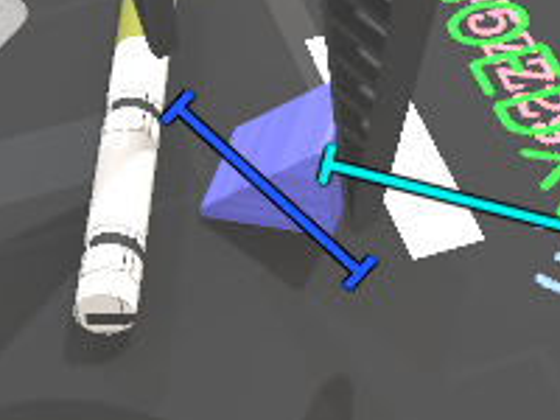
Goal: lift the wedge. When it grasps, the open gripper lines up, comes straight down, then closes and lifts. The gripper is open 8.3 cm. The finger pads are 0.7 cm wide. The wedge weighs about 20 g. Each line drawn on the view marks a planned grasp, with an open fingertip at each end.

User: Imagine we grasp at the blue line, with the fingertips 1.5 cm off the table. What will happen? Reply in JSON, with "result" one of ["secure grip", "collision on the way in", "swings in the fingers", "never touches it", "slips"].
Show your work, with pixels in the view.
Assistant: Open fingertips: (177, 107) and (359, 272)
Way in: clear.
The fingers overlap it by 0.9 cm from their tips.
They meet a corner or a slope.
That's too steep for friction to hold.
Answer: {"result": "slips"}
